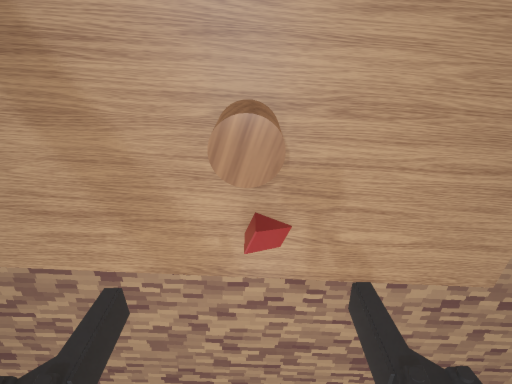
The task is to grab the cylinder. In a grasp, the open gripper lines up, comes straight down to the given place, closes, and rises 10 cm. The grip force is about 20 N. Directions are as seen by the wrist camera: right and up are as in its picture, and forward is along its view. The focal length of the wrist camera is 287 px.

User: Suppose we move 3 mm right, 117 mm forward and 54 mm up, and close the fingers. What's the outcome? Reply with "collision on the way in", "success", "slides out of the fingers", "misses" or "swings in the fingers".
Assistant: misses

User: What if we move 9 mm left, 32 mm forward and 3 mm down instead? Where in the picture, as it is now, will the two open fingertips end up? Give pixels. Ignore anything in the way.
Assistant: (136, 285) and (316, 281)

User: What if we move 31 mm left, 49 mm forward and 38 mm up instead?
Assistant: (112, 211) and (275, 207)
